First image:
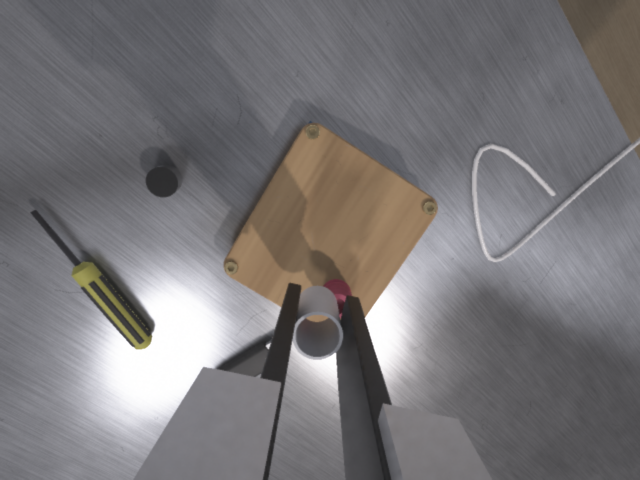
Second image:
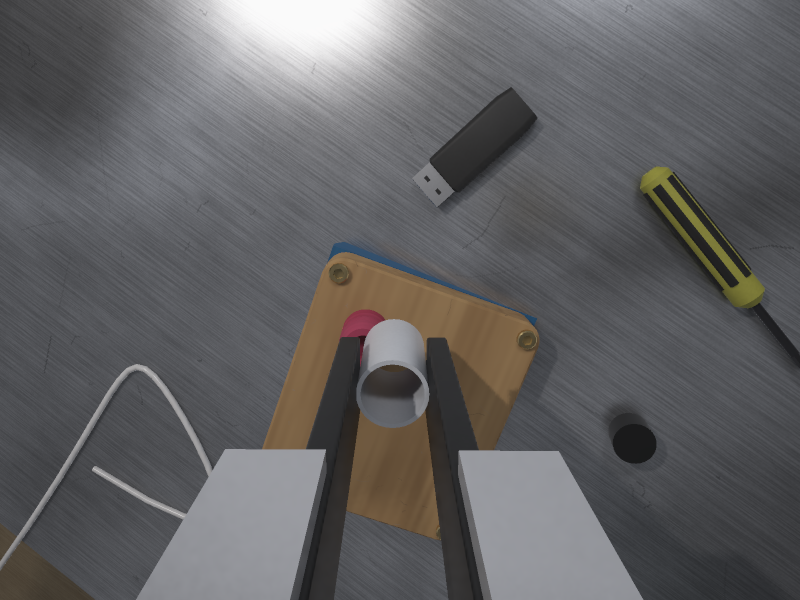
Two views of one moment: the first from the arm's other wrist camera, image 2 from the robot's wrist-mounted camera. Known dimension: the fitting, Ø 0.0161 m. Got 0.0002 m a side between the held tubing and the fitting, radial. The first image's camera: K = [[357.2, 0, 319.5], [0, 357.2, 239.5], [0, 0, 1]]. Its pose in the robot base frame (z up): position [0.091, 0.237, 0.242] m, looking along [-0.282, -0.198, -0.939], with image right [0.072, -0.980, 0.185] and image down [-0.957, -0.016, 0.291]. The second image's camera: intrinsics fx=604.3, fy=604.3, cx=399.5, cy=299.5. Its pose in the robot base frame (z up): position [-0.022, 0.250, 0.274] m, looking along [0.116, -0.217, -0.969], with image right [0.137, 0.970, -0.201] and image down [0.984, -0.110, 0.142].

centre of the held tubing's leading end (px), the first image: (316, 305)
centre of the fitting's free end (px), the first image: (337, 306)
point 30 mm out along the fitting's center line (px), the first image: (341, 334)
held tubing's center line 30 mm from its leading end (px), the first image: (317, 330)
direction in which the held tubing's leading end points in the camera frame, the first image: [-0.01, -0.14, 0.99]
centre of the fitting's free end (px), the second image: (363, 347)
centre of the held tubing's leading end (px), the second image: (394, 347)
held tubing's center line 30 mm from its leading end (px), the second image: (392, 385)
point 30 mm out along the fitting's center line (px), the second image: (357, 381)
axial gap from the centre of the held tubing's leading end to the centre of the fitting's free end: 2.0 mm
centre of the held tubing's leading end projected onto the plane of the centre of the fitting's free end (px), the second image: (394, 345)
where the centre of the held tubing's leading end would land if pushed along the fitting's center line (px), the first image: (317, 303)
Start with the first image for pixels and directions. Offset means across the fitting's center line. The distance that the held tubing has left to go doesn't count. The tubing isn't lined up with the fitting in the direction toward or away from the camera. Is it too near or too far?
Too near
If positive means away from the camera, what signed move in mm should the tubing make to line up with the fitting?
+1.9 mm
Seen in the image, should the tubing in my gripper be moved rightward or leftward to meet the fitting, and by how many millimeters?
Rightward, 9.7 mm
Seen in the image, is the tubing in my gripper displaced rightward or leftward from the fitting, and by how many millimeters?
Leftward, 9.7 mm
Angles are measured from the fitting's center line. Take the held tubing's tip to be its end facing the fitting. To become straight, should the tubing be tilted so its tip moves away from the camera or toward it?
It should be tilted so its tip moves toward the camera.
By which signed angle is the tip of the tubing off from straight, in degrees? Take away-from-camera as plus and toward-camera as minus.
+2°
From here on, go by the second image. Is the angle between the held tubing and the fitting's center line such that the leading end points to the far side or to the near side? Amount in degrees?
near side, 2°
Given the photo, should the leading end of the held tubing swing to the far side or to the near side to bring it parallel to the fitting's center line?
far side
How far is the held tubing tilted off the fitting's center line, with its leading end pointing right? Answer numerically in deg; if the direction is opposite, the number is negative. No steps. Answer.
0
